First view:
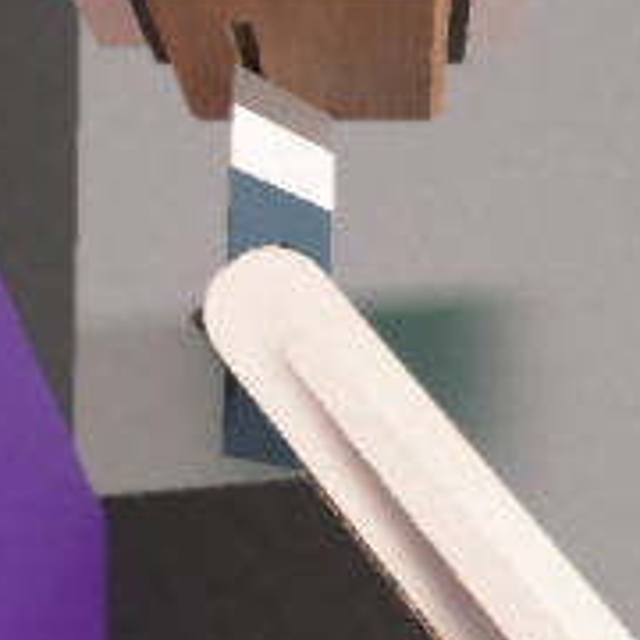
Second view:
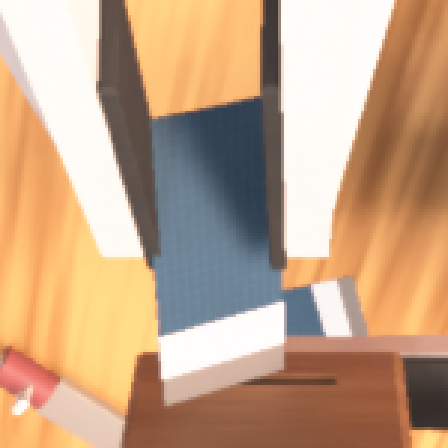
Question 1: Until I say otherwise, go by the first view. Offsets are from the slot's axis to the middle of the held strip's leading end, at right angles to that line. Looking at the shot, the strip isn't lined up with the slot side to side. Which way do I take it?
Left

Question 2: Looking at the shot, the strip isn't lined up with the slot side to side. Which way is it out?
Right

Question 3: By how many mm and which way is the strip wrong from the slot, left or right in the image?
3.3 mm right

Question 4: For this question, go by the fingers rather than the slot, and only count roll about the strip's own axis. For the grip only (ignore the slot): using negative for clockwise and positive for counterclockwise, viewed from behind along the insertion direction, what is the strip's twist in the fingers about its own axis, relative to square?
29.8°

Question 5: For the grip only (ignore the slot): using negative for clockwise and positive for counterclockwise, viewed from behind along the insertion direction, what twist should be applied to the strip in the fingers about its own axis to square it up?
-29.8°

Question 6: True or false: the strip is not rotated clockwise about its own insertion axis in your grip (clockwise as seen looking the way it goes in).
True

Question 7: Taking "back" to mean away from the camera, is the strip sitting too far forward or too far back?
too far back

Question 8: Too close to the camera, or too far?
Too far.

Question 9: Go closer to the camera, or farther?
Closer.

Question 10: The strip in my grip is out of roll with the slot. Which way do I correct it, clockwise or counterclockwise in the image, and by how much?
Clockwise, by 29.8°.
